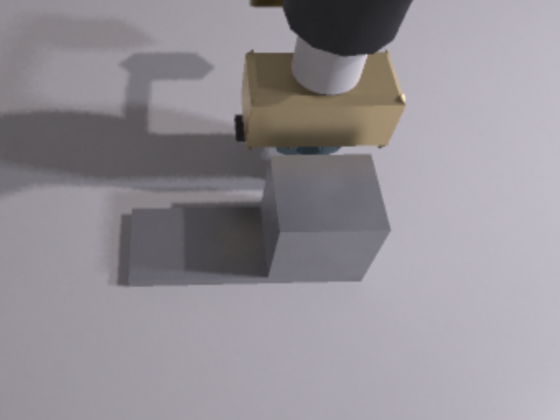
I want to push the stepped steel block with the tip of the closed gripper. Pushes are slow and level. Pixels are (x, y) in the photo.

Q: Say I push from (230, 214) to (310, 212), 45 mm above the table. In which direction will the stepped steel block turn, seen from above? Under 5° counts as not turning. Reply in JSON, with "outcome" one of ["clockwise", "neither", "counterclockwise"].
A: {"outcome": "neither"}
